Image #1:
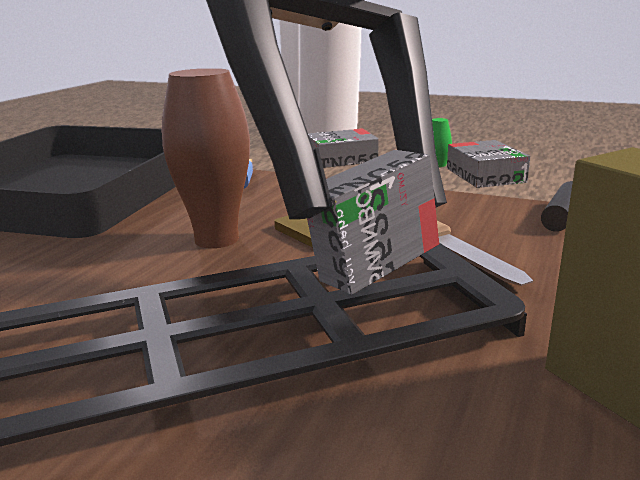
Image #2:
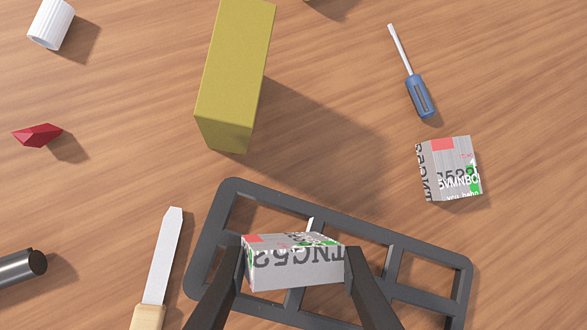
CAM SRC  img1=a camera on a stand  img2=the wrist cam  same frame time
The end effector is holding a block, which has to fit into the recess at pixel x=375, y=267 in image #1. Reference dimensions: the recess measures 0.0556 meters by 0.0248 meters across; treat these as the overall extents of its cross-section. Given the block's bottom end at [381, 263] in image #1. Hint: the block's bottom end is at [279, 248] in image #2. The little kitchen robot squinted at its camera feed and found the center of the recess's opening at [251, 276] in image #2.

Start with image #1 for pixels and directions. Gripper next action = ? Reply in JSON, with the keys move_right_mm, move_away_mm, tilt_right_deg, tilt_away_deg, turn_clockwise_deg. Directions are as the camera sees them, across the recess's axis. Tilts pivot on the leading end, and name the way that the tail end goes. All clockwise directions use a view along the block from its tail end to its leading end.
{"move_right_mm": -2.4, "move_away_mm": 26.8, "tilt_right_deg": 9, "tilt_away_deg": 1, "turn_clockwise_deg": 19}
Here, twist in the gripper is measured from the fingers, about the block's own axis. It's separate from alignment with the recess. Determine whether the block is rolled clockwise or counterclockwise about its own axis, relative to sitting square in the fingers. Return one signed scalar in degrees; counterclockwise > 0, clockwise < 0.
-1
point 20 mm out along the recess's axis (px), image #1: [375, 227]
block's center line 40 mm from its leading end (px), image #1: [367, 172]
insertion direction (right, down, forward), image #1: [0.03, 0.92, 0.40]
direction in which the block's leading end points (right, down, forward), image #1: [0.18, 0.90, 0.40]
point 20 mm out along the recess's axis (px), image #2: [253, 285]
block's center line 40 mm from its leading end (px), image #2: [301, 267]
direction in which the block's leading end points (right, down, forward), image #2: [-0.33, 0.04, 0.94]
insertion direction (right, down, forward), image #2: [-0.21, 0.13, 0.97]
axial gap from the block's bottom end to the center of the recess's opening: 15 mm
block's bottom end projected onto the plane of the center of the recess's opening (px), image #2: [276, 244]
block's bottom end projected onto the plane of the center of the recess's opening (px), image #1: [380, 294]
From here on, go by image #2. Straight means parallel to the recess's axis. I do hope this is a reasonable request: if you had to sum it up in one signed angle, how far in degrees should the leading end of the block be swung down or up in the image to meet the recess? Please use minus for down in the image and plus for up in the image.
-5°
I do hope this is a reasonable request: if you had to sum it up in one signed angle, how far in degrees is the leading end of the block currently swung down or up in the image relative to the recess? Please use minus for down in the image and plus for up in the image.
+5°
